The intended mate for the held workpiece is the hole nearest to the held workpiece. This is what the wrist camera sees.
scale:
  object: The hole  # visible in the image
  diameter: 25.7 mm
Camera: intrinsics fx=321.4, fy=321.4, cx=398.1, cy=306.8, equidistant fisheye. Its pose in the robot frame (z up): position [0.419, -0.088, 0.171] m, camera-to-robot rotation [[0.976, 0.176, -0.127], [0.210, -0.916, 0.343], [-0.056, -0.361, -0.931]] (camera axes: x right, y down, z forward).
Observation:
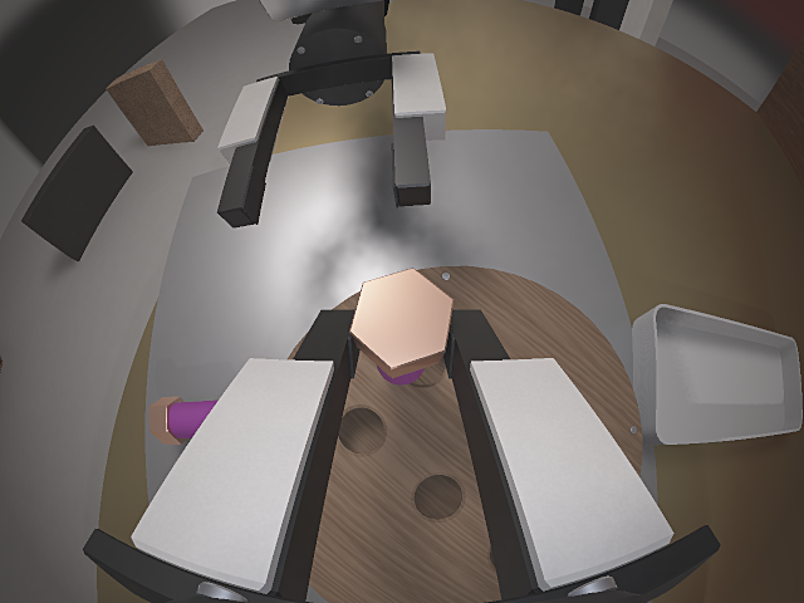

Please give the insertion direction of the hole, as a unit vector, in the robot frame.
[0.00, 0.00, -1.00]
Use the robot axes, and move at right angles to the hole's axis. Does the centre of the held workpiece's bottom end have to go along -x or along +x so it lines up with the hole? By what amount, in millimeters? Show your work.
Move right ≈ 11.7 mm, along [0.98, 0.21, 0.00]
Move toward the bottom of the picture ≈ -1.8 mm, along [0.21, -0.98, 0.00]
x: 11.7 × 0.98 + -1.8 × 0.21 = 11.1 mm
=> +x, 11.1 mm
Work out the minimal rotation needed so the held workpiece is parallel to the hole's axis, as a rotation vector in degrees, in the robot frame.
[1, -3, 0]
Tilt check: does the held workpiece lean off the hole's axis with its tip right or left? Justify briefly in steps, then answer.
Tip at (401, 361)
50 mm back along its center line: (401, 334)
If it were straight, that would be at (394, 334)
The difference has a component of 7.5 px right
At about 2.69 px/mm, that's 7.5 / 2.69 = 2.8 mm
Its tail end leans asin(2.8 / 50) = 3° that way, so its tip points left
=> Left
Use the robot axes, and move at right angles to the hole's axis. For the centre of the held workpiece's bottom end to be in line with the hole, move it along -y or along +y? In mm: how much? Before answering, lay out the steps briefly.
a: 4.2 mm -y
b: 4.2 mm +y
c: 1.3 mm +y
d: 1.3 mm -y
Move right ≈ 11.7 mm, along [0.98, 0.21, 0.00]
Move toward the bottom of the picture ≈ -1.8 mm, along [0.21, -0.98, 0.00]
y: 11.7 × 0.21 + -1.8 × -0.98 = 4.2 mm
=> b
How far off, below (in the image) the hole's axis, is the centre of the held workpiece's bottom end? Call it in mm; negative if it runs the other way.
+1.8
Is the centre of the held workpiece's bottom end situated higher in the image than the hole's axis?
No
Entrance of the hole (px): (423, 361)
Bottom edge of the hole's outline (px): (423, 384)
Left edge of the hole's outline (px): (399, 362)
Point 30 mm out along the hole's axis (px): (424, 348)
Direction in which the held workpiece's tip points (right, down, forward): [0.00, 0.36, 0.93]
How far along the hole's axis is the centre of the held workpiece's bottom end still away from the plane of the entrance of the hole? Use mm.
Unclear from nearly end-on: probably 0 to 17 mm. A side view would settle it.
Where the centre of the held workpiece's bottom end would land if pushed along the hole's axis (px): (401, 365)
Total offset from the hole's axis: 11.8 mm
